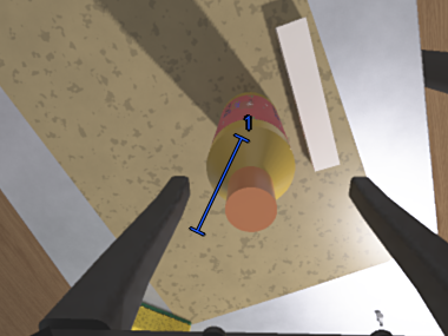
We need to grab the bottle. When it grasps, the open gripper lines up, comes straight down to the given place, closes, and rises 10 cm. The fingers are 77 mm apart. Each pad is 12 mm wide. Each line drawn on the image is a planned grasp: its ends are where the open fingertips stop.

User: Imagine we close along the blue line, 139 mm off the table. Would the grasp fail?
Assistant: Yes.
